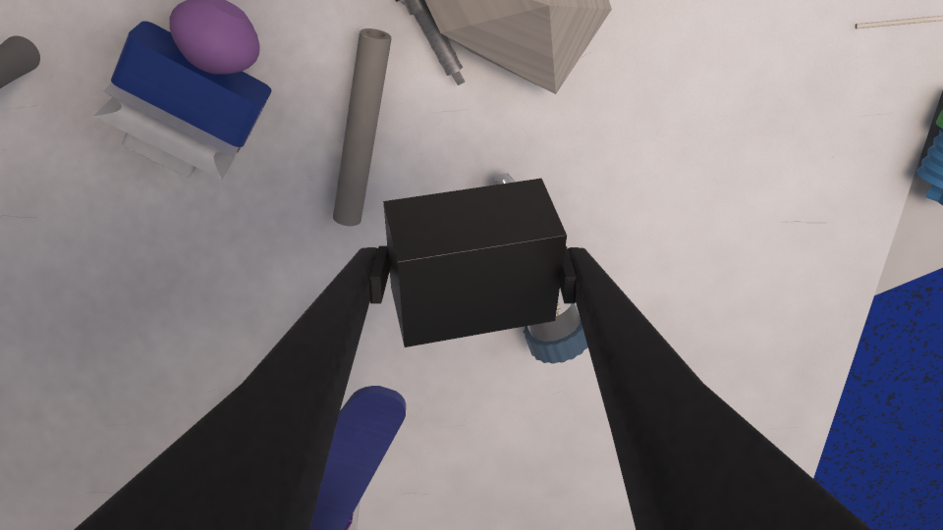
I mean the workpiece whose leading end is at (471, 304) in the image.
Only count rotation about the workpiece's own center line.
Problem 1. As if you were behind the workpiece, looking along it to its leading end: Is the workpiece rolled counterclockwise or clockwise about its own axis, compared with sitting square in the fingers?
counterclockwise

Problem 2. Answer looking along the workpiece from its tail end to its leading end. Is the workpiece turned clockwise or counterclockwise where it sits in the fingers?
counterclockwise

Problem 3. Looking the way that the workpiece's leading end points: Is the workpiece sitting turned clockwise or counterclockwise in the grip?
counterclockwise
